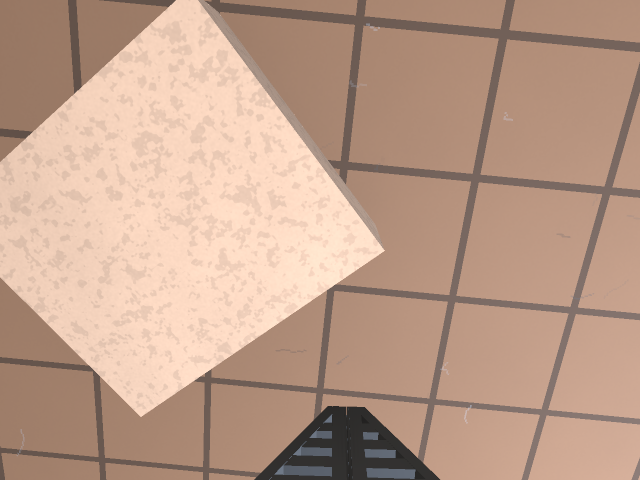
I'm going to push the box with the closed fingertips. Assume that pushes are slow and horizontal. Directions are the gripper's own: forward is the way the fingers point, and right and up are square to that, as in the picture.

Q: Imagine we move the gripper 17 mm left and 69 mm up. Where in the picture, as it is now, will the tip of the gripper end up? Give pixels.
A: (284, 181)

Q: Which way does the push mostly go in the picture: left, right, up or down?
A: up

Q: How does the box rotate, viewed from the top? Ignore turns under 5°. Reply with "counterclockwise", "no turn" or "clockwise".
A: counterclockwise

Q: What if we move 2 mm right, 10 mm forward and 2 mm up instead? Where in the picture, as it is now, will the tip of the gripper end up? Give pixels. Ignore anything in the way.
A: (351, 389)

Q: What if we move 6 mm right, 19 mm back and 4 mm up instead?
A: (373, 453)
